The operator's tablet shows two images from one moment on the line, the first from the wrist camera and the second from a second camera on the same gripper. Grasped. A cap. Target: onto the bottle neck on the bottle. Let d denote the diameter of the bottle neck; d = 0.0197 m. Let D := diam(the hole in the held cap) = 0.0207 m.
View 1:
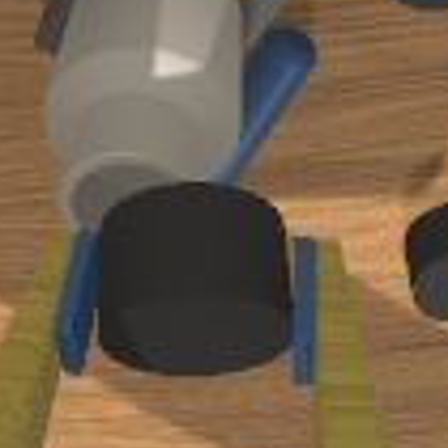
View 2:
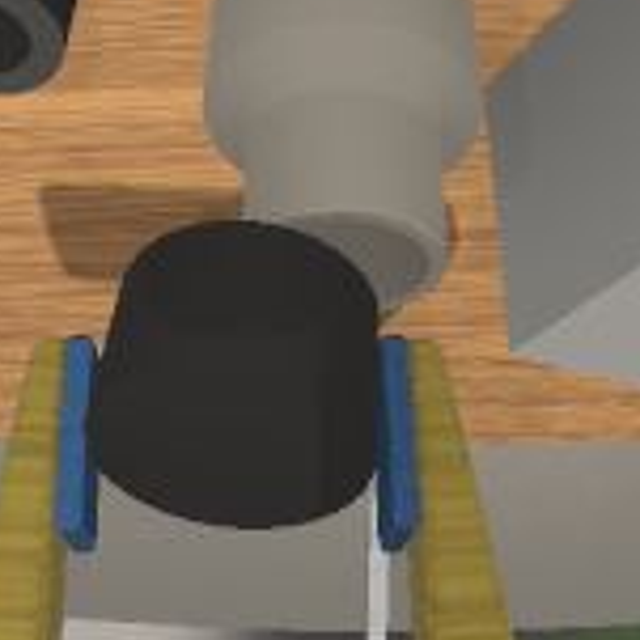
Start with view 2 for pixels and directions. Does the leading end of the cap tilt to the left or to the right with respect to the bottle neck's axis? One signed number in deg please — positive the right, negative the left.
3.0
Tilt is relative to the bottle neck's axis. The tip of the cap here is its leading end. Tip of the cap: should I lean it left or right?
Left.
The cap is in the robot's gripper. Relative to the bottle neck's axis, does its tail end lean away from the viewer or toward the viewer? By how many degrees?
Toward, 14.0°
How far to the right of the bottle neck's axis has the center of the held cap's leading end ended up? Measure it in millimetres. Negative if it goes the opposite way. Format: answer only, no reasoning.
-8.7
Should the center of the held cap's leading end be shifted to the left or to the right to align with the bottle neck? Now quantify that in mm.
Right, 8.7 mm
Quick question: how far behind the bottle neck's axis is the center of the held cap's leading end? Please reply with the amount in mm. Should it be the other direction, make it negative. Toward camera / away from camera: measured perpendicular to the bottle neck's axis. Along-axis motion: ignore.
0.3
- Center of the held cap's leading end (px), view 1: (192,231)
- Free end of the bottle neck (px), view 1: (129,209)
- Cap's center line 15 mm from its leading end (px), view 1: (197,334)
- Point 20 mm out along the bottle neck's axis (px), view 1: (115,321)
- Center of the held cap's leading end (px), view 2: (248,314)
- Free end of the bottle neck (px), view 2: (344,268)
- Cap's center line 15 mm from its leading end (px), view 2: (228,450)
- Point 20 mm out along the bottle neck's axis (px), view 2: (341,472)
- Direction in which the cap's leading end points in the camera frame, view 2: [0.12, -0.71, 0.69]
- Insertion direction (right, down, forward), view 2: [0.06, -0.86, 0.50]
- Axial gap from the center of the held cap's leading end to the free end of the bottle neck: 5.0 mm
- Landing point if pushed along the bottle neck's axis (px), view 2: (251,266)
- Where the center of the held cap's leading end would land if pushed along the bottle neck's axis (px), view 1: (193,205)
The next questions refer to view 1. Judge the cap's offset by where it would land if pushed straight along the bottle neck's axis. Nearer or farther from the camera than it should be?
nearer
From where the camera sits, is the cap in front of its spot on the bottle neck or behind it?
in front
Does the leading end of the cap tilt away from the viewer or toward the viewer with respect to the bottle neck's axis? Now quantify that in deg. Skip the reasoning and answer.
Toward, 13.2°
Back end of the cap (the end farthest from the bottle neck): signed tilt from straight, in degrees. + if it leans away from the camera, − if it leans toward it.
13.2°
